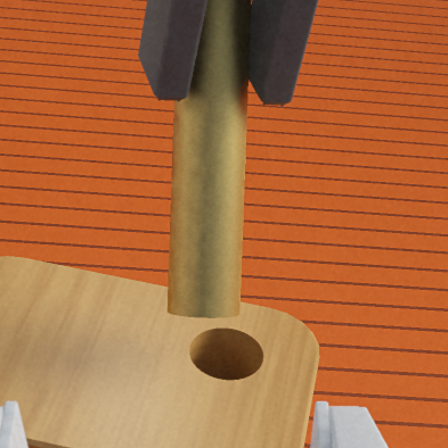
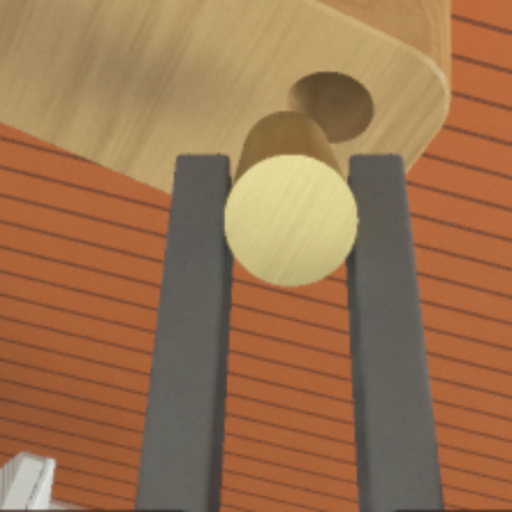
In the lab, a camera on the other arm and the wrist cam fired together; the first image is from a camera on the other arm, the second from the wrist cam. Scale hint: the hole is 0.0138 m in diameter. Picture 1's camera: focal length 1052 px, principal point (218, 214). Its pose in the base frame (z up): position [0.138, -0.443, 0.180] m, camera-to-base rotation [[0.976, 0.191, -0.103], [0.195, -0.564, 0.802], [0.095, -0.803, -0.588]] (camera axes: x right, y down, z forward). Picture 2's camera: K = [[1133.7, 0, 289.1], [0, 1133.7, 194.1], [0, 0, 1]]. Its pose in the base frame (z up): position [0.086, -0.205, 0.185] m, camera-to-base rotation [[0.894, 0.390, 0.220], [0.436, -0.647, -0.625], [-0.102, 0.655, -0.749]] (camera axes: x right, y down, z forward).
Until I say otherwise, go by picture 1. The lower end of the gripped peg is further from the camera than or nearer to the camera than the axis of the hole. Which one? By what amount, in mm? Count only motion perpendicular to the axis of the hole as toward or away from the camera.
2 mm nearer
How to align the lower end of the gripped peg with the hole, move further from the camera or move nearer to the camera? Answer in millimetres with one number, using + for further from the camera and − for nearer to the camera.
2
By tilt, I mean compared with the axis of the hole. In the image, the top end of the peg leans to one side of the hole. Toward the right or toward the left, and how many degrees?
Toward the left, 5.2°
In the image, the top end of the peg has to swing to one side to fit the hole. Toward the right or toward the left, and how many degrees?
Toward the right, 5.2°
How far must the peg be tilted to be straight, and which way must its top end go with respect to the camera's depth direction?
33.1 degrees, top end toward the camera
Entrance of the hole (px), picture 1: (226, 353)
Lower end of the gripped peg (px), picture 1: (203, 312)
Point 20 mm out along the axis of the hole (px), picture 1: (238, 269)
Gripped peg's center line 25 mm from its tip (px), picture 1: (208, 170)
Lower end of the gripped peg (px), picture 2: (286, 154)
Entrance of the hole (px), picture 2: (329, 108)
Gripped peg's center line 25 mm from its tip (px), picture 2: (287, 176)
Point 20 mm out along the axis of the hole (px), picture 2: (318, 193)
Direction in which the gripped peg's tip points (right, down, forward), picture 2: [-0.01, -0.14, 0.99]
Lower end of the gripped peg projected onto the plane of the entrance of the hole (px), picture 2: (293, 108)
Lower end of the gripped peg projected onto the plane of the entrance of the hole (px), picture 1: (198, 358)
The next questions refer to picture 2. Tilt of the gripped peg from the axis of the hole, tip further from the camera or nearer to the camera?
Further
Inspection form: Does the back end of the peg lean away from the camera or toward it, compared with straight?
The back end leans 33.4° toward the camera.
